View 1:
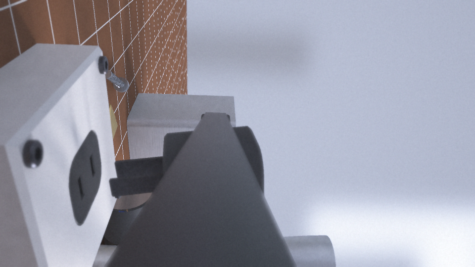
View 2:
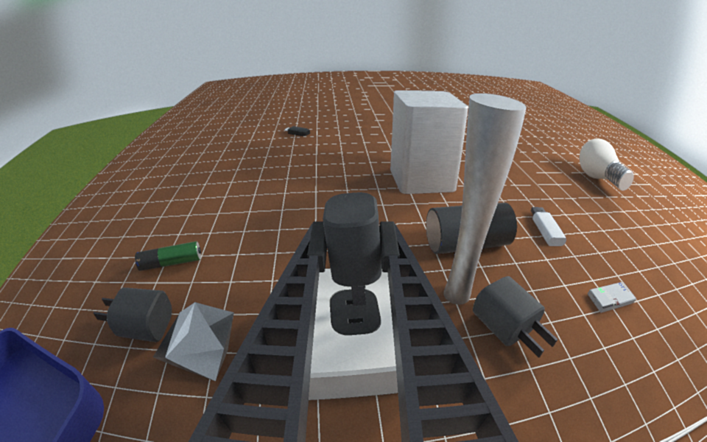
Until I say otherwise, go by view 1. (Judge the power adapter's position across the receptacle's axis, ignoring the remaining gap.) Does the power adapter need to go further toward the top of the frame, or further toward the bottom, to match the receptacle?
Further toward the top
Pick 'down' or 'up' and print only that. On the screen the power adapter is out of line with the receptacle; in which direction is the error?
down
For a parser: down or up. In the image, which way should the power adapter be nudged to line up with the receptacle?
up
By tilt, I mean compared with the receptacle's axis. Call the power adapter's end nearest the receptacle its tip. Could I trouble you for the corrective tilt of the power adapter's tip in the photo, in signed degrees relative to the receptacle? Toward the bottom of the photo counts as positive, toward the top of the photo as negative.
-7.2°
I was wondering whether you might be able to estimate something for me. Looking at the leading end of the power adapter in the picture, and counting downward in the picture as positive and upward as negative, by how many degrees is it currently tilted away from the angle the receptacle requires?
+7.2°
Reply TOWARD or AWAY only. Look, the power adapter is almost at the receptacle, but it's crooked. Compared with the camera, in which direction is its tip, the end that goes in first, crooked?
TOWARD
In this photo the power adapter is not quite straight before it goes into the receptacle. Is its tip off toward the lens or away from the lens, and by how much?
Toward the lens, 2.4°
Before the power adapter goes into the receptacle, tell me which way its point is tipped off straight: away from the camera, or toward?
Toward
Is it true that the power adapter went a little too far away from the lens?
Yes
